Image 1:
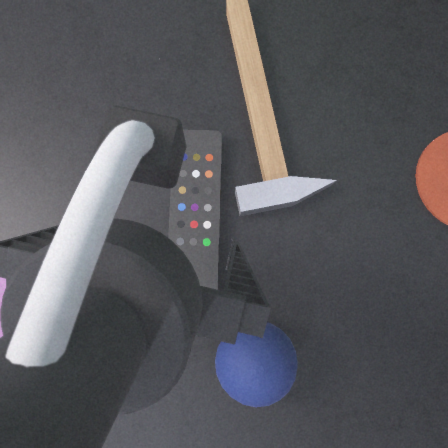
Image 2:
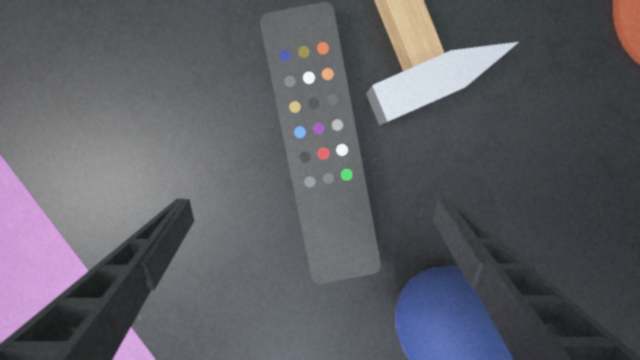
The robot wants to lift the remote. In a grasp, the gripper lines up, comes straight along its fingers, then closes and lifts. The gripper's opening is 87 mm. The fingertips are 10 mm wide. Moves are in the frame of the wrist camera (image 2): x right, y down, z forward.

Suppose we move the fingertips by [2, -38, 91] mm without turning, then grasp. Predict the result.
It's held firmly, and lifts cleanly.

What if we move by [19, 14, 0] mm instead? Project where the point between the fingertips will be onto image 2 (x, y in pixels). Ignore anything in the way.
[367, 247]

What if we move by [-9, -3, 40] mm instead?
[297, 196]
